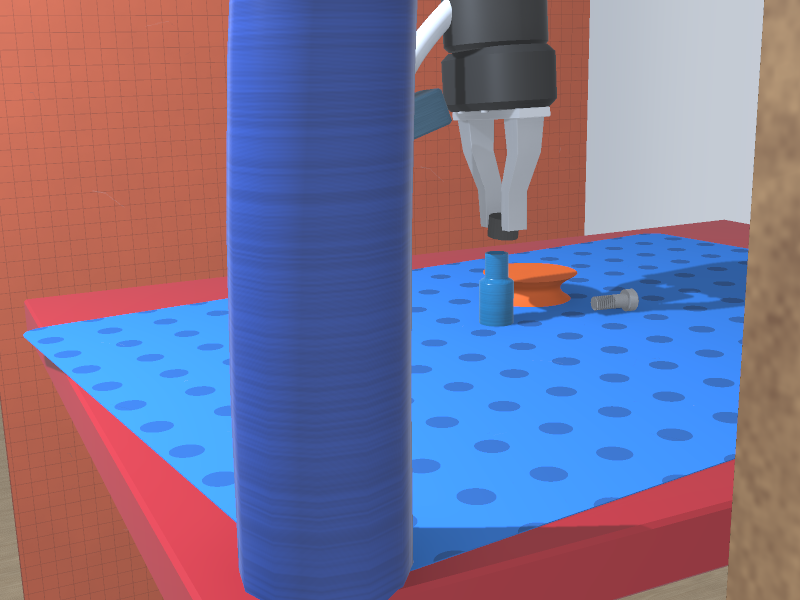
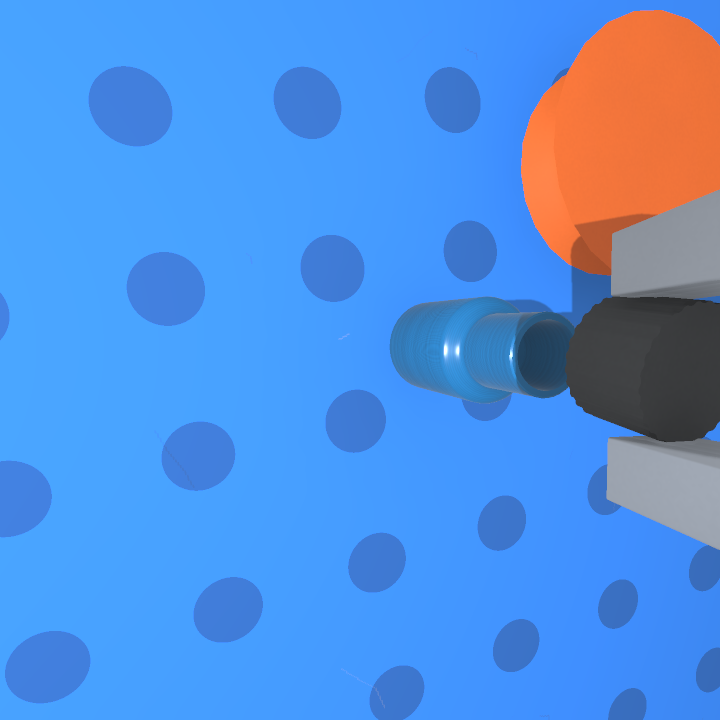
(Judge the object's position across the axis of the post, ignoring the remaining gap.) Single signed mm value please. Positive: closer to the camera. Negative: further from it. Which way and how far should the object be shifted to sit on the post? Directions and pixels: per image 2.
5
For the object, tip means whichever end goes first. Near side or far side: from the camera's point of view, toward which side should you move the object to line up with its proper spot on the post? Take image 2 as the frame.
Near side
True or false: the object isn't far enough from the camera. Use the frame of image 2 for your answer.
False
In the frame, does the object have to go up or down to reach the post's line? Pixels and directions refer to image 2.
It has to go down in the frame.
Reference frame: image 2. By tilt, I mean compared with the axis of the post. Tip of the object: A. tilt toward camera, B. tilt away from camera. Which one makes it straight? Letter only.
B
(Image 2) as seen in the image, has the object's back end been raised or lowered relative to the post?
it's been lowered.
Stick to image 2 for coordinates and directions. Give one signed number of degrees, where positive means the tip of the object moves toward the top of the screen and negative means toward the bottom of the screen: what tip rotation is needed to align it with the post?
-7
